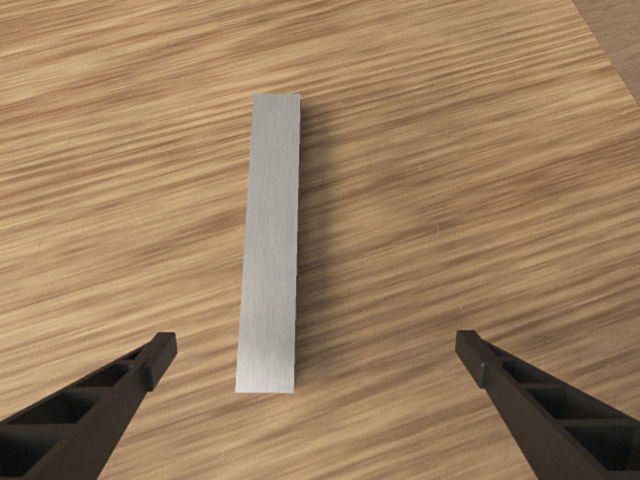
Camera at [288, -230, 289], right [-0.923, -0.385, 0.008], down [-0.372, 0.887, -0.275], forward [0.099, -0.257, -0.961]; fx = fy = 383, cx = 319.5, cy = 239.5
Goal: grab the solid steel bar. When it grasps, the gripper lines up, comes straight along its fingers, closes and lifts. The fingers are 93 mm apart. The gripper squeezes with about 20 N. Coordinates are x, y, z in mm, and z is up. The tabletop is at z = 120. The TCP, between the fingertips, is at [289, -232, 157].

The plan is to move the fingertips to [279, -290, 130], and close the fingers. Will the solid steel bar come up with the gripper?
No.
